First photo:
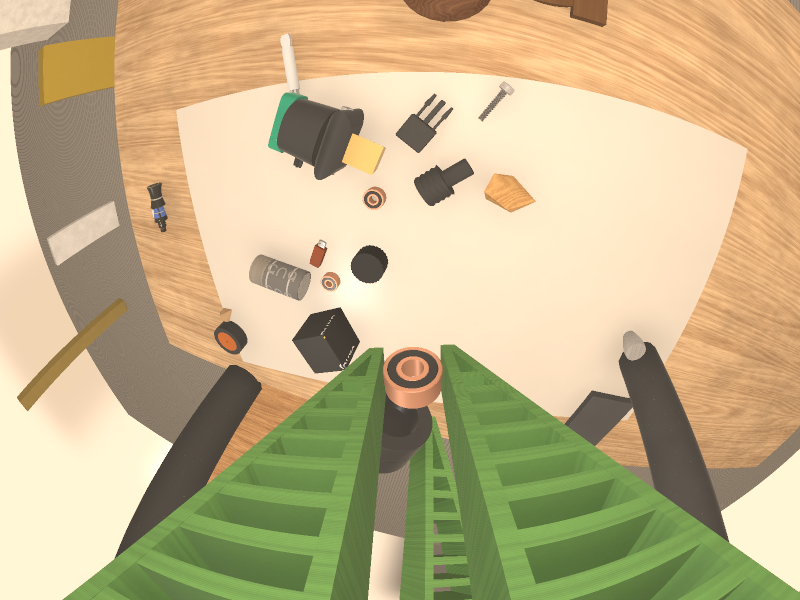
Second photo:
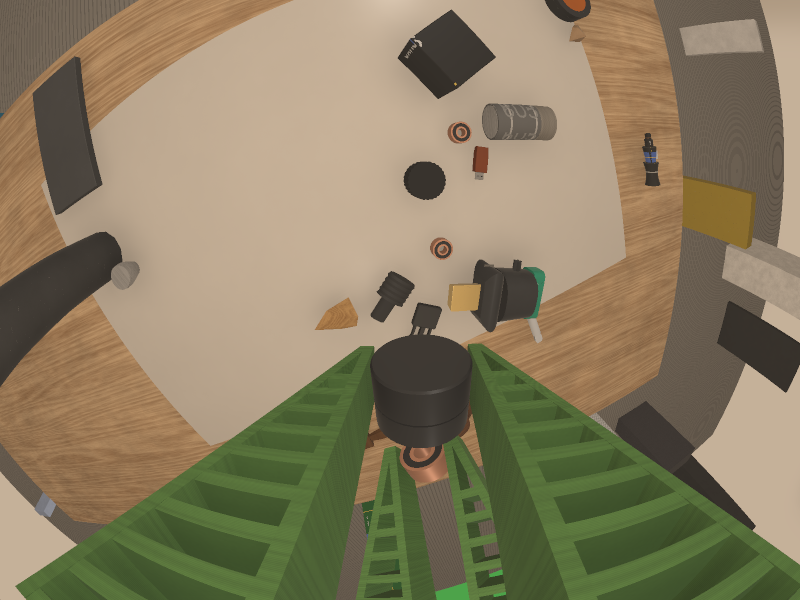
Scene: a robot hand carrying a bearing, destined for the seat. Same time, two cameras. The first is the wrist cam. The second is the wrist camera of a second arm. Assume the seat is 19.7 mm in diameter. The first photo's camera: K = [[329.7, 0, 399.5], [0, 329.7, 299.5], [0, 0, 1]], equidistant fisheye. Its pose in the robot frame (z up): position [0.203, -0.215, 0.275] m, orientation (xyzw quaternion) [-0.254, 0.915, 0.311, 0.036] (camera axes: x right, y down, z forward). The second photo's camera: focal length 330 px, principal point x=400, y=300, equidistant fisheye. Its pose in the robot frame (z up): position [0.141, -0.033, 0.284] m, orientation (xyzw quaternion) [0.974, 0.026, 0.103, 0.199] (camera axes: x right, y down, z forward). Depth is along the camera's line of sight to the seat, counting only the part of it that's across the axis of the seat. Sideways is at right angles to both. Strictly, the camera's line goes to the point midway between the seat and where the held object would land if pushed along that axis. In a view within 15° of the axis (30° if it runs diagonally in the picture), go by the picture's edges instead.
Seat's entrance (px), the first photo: x=394, y=414
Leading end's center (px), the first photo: x=413, y=385
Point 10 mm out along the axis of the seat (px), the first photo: x=403, y=401
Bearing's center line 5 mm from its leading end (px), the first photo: x=412, y=376
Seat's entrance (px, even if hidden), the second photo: x=421, y=414
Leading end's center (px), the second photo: x=422, y=450
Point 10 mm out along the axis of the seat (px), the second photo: x=422, y=433
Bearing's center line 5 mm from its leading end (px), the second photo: x=426, y=457
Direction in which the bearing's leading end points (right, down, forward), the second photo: [-0.41, -0.84, -0.36]
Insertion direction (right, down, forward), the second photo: [-0.05, -0.91, -0.42]
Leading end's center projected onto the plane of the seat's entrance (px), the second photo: x=421, y=414
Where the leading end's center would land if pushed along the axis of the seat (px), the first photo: x=394, y=415
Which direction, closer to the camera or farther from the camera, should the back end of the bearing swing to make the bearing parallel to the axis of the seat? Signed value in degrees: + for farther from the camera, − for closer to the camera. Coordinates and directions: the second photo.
0.2
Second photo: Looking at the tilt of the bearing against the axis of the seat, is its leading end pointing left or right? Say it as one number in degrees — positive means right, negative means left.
-21.5
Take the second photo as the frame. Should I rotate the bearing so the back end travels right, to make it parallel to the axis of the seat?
No
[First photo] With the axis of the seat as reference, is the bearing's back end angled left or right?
Left
